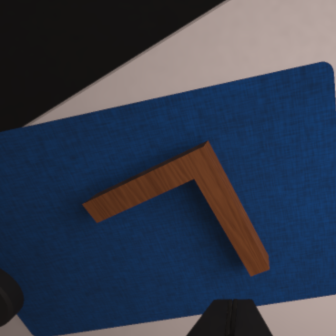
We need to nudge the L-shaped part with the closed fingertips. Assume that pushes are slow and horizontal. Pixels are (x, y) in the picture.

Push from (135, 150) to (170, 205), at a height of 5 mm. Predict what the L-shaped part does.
It slides, and turns counterclockwise by about 10° (seen from above).
